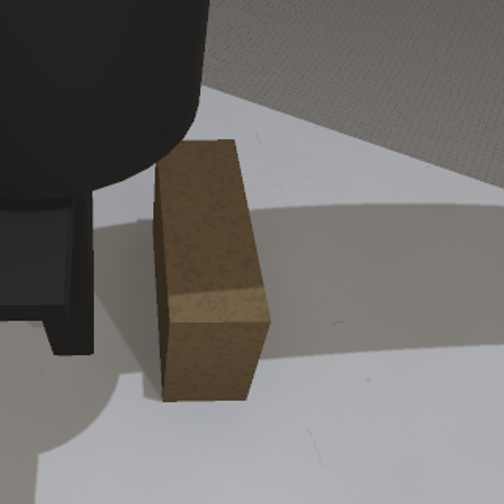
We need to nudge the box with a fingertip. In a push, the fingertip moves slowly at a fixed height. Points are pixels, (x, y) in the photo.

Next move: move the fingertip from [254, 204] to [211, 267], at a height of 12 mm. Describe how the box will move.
It slides, and turns counterclockwise by about 15° (seen from above).
